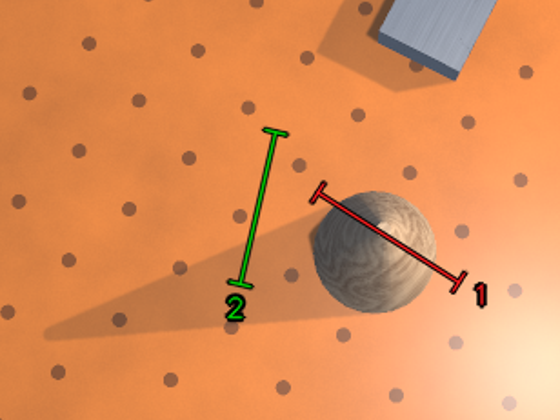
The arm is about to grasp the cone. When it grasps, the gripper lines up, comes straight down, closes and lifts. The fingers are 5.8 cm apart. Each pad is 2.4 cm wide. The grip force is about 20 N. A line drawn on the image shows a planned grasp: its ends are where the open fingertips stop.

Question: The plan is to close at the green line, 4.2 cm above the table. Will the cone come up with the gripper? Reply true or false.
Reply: false
